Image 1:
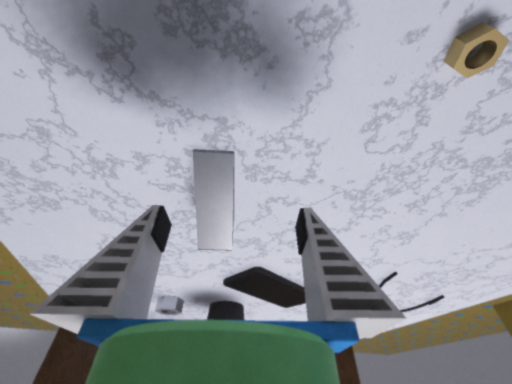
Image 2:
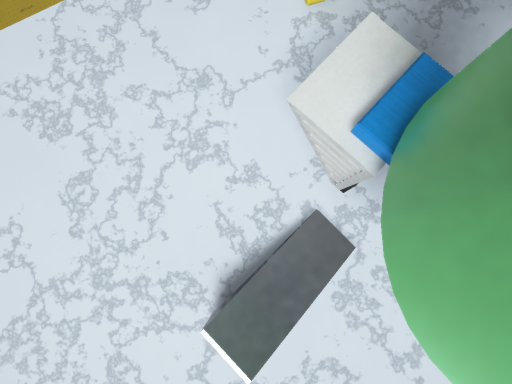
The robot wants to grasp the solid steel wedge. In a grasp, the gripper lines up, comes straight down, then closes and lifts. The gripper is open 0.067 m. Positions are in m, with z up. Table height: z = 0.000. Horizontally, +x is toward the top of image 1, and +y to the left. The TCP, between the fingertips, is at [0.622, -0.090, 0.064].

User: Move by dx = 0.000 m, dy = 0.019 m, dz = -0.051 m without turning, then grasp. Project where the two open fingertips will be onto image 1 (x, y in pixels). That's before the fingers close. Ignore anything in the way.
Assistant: [159, 152] and [260, 154]

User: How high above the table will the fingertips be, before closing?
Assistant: 0.012 m

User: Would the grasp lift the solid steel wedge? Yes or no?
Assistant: No

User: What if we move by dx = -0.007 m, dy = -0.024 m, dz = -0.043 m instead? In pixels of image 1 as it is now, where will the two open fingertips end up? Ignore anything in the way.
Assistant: [223, 168] and [325, 170]

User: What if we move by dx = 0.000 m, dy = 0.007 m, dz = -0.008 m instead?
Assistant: [159, 202] and [283, 205]

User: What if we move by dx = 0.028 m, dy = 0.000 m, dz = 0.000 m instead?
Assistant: [150, 177] and [305, 180]

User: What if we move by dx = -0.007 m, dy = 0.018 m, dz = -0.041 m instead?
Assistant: [159, 170] and [261, 172]
